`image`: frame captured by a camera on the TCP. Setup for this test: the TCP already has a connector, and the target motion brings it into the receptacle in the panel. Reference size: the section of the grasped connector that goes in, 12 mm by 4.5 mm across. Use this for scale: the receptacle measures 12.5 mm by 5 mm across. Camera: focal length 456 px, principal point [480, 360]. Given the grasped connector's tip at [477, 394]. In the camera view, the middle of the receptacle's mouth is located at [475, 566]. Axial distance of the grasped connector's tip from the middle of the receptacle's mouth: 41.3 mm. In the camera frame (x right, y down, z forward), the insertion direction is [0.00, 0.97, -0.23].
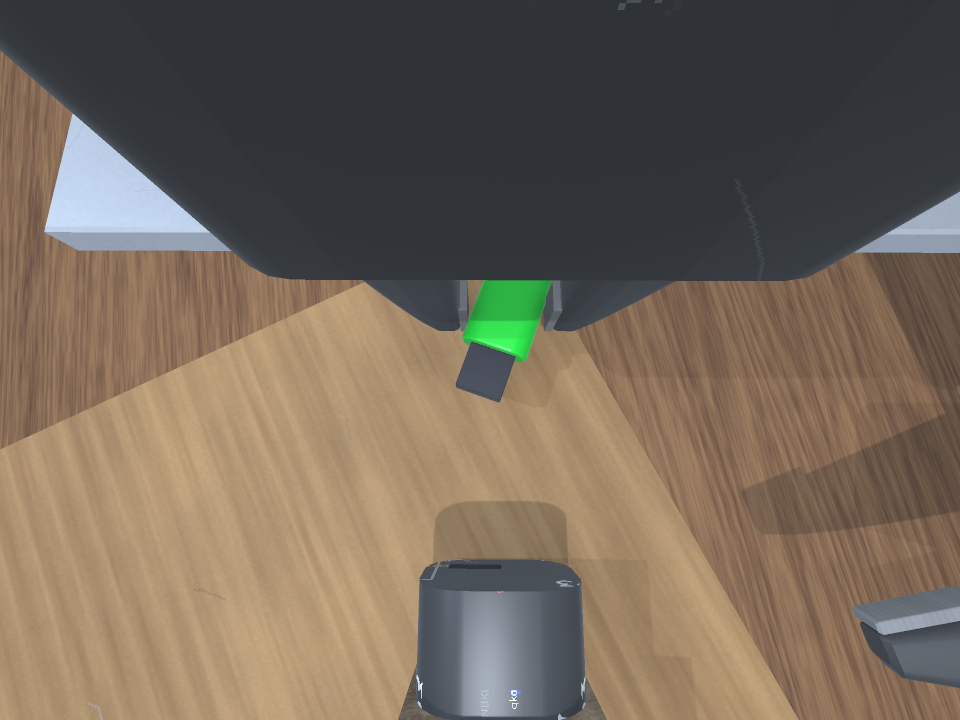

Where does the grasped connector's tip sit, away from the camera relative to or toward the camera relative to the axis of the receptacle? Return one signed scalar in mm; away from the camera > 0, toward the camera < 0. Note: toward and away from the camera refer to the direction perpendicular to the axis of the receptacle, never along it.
-4.1
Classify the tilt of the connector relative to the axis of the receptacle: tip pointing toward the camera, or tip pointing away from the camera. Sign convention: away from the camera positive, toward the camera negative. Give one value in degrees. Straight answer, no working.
+0.2
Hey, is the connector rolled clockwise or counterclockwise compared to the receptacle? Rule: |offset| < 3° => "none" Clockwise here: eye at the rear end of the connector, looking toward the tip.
none
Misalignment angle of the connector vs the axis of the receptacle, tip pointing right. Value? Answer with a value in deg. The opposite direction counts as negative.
-19.4
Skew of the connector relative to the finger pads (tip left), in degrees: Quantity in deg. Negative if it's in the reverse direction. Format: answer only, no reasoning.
+19.4
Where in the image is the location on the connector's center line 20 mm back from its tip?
[503, 322]
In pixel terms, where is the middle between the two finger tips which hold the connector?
[505, 318]
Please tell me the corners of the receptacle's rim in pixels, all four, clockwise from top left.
[450, 564], [500, 564], [501, 568], [448, 568]
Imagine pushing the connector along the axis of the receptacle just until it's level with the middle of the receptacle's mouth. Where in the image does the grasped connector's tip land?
[476, 570]
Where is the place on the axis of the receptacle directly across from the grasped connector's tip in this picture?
[476, 396]
